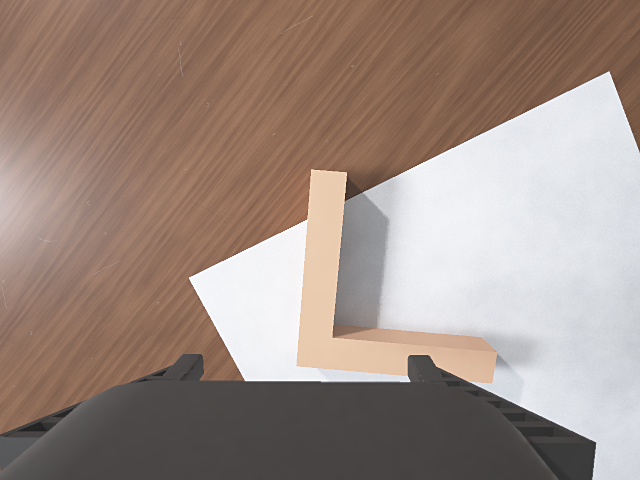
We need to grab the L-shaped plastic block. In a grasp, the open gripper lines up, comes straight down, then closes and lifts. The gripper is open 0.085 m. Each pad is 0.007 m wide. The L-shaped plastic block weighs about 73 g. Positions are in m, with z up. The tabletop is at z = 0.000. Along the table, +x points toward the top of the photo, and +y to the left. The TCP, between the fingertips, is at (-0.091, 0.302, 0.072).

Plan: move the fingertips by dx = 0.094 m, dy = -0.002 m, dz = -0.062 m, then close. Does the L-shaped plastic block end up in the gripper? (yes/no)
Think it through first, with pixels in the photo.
Open fingertips: (238, 153) and (390, 151)
Their height above the table: 0.010 m
Way in: clear.
Between the pads: nothing. They close 0.007 m to the side of it.
Answer: no
